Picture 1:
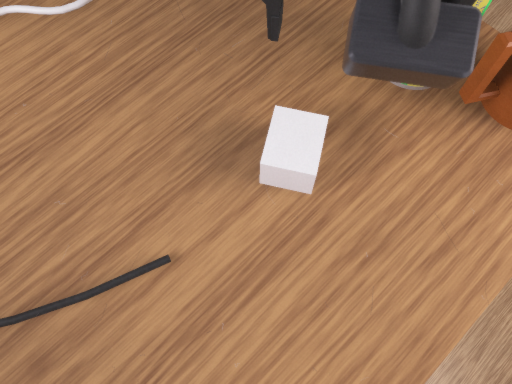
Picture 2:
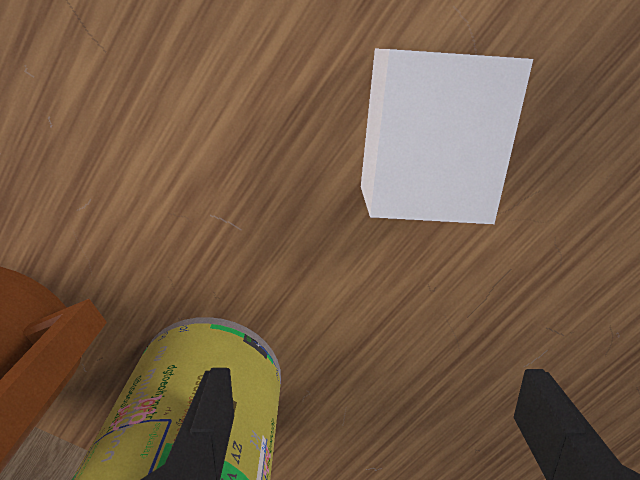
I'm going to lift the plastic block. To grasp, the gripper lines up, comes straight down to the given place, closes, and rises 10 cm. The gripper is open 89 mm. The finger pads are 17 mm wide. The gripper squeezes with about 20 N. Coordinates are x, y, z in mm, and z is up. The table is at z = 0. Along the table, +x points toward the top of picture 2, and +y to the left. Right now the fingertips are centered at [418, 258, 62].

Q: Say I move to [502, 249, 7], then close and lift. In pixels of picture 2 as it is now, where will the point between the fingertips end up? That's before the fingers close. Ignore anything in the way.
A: [392, 95]

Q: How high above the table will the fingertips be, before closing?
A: 7 mm

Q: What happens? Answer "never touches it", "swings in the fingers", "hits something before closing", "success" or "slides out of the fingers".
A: success
